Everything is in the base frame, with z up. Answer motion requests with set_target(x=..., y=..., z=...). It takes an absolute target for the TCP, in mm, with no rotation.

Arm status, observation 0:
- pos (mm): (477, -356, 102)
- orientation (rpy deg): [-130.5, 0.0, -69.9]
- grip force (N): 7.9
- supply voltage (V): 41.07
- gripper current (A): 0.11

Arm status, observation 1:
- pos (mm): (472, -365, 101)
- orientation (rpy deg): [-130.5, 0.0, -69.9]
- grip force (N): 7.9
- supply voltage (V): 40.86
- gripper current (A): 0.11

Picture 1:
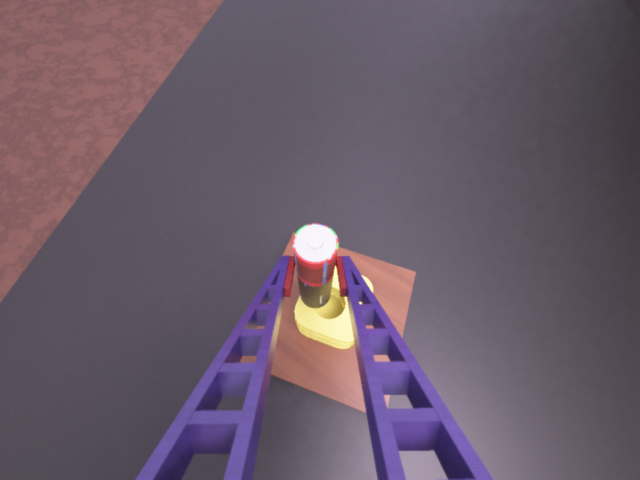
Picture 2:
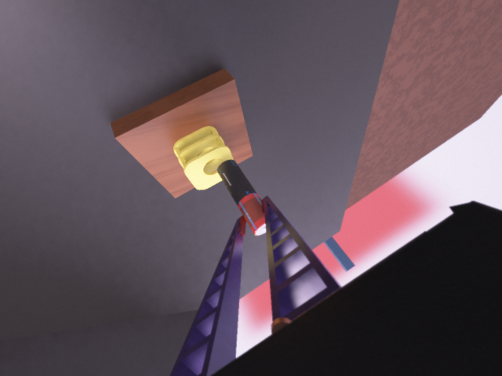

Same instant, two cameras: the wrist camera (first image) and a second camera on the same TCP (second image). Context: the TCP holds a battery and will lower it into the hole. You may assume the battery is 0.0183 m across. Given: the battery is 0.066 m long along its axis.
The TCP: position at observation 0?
(477, -356, 102)

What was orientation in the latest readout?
[-130.5, 0.0, -69.9]
